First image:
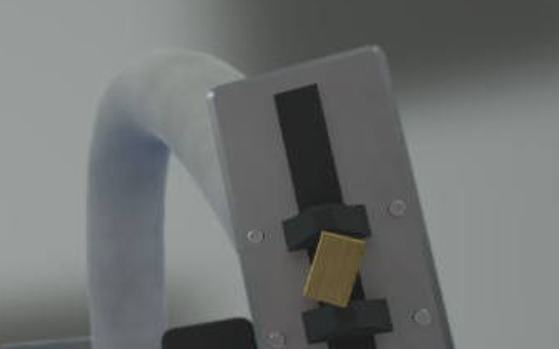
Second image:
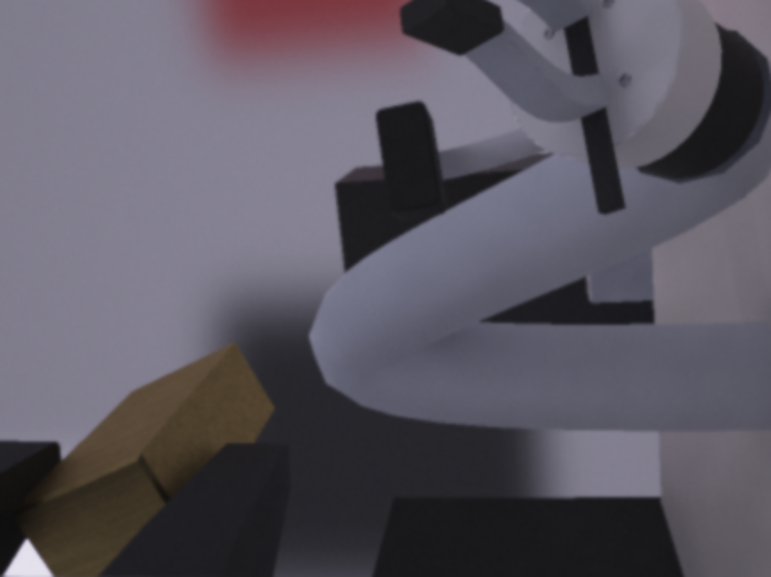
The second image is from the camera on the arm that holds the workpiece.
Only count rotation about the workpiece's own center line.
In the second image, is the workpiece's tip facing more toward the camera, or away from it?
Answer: away
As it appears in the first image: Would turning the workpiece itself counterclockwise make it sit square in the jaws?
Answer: yes
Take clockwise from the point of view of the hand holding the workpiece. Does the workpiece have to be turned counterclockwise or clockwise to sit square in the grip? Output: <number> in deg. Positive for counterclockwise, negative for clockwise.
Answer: -27
